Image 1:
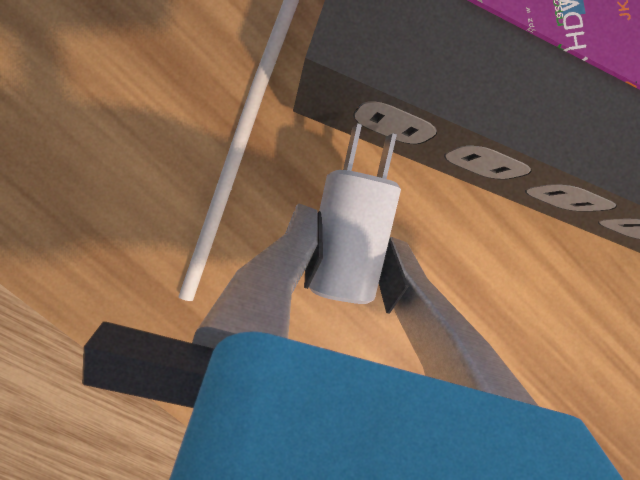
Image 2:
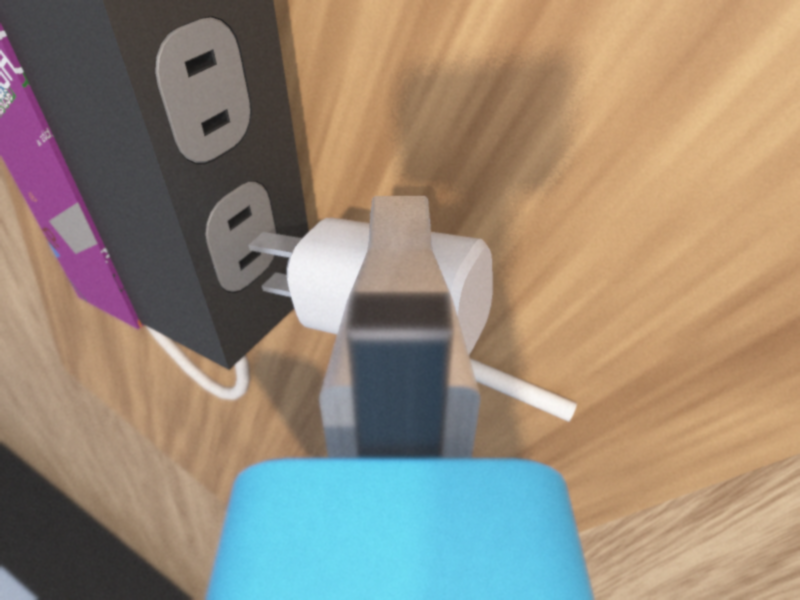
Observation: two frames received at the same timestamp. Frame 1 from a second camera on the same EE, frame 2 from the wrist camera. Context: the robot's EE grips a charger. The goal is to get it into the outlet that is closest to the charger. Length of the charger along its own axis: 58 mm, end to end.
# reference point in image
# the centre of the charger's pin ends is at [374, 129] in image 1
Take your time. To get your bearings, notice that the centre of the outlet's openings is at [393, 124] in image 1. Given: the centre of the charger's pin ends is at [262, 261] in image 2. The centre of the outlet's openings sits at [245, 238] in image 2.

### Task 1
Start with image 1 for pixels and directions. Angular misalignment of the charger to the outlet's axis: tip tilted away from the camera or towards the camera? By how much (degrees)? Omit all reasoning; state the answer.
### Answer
Towards, 8 deg
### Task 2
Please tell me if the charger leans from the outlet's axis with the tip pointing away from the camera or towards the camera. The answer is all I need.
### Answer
Towards
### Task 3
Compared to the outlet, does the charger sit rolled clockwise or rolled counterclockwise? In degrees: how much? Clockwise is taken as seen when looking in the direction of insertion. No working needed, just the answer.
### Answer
Clockwise, 2 deg
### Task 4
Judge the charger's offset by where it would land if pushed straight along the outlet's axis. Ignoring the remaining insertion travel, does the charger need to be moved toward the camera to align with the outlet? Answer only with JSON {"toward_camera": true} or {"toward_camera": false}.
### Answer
{"toward_camera": false}
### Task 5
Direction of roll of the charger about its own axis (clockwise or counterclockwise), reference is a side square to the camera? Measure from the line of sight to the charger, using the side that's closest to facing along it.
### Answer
Clockwise
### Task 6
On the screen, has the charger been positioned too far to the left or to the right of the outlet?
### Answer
It has been positioned too far to the left.
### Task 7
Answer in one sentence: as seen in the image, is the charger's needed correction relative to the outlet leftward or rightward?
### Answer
Its needed correction is rightward.
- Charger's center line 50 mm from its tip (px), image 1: [342, 269]
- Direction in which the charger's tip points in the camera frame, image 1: [0.21, -0.97, -0.10]
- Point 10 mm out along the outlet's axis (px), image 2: [275, 250]
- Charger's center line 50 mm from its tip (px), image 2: [440, 295]
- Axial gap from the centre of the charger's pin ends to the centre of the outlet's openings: 4.2 mm
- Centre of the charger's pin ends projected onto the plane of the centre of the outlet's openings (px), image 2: [249, 256]
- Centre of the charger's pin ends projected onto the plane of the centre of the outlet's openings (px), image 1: [378, 118]
